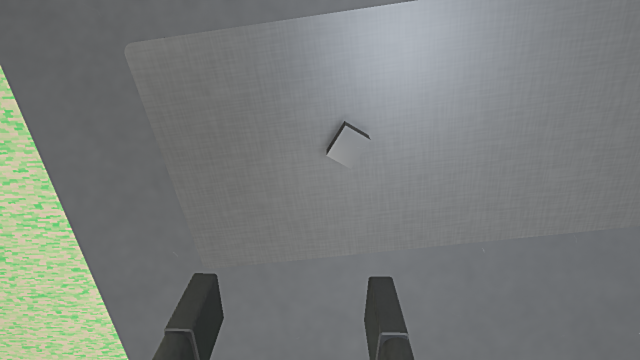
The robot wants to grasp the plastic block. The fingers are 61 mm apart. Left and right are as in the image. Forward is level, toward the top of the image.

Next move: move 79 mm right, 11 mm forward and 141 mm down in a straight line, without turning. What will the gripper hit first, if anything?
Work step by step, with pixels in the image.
Path of the gripper's tip: (293, 298) to (404, 153)
Height above the table: 147 mm to 5 mm
After 155 mm, a finger hits the plastic block at (362, 141).
Answer: The plastic block
